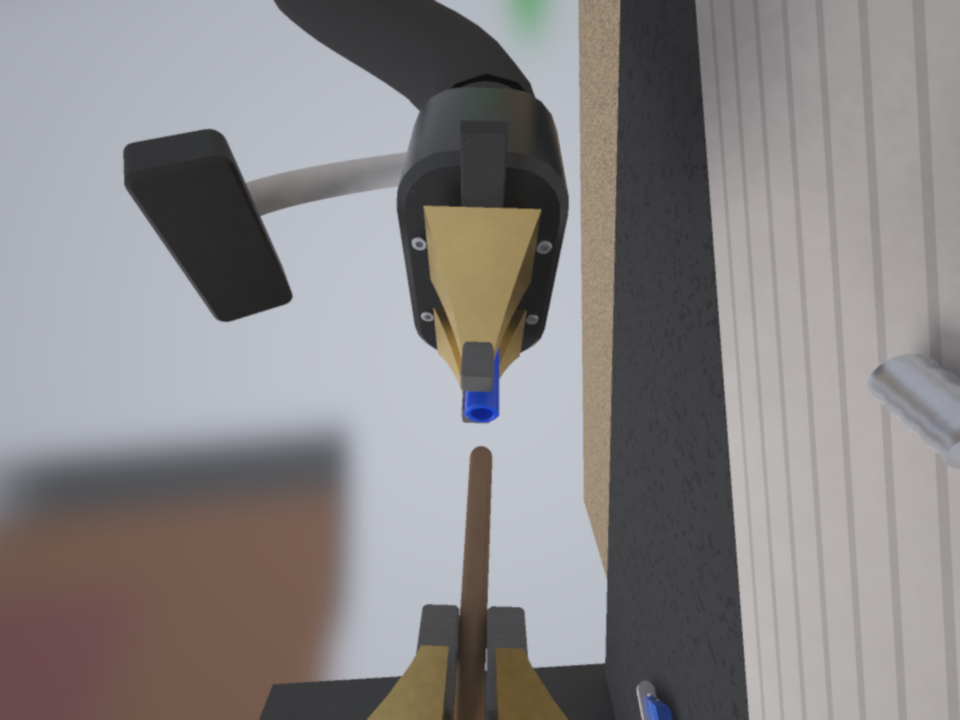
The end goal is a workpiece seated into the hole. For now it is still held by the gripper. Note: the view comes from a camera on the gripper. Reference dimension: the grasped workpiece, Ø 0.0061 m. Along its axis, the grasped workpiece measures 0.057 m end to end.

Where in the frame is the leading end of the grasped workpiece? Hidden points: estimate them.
(481, 446)
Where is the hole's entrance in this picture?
(482, 414)
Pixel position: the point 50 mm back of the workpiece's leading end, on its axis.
(470, 673)
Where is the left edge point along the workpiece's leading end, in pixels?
(476, 446)
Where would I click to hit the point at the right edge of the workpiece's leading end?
(486, 447)
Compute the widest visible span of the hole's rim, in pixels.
23 px
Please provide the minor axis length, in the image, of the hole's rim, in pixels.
12 px
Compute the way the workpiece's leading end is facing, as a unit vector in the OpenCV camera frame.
[0.05, -0.84, 0.54]
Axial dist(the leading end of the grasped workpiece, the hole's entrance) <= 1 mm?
No
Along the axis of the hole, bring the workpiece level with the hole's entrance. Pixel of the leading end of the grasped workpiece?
(482, 419)
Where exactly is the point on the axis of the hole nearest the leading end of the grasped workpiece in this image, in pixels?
(481, 442)
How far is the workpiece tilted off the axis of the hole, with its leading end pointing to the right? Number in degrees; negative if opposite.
1
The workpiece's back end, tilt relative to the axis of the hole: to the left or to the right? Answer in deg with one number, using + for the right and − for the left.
-1
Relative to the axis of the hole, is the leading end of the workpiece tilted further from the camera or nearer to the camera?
Nearer
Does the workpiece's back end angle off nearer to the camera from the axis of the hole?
No
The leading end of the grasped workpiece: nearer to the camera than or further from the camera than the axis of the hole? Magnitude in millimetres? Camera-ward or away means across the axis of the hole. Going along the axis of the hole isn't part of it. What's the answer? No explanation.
Further, 2.6 mm
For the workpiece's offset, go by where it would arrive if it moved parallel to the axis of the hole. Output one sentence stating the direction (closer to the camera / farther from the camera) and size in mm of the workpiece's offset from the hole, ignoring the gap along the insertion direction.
The workpiece is 2.6 mm farther from the camera.
